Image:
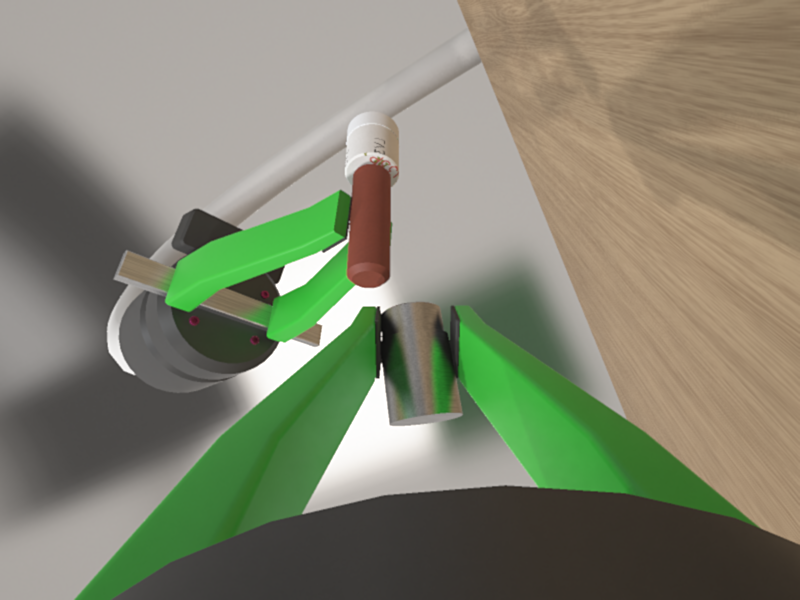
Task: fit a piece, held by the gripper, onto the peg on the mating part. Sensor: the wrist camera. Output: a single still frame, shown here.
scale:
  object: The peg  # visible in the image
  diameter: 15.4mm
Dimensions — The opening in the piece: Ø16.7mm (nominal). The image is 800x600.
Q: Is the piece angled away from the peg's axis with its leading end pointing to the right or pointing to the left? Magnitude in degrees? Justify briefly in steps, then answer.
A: Leading end at x=409, y=313
30 mm back along its center line: x=423, y=403
If it were straight, that would be at x=411, y=401
The difference has a component of 12.5 px to the right
At about 3.28 px/mm, that's 12.5 / 3.28 = 3.8 mm
Its rear end leans asin(3.8 / 30) = 7° that way, so its leading end points to the left
=> Left, 7°
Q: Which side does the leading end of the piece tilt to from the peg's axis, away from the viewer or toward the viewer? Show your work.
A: Leading end at x=409, y=313
30 mm back along its center line: x=423, y=403
If it were straight, that would be at x=411, y=401
The difference has a component of 4.0 px away from the viewer
At about 1.0 px/mm, that's 4.0 / 1.0 = 4.0 mm
Its rear end leans asin(4.0 / 30) = 8° that way, so its leading end points toward the viewer
=> Toward
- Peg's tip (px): x=368, y=280
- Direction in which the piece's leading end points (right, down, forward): [-0.13, -0.92, 0.37]
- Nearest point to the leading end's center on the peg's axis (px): x=367, y=312
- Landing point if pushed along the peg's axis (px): x=409, y=281
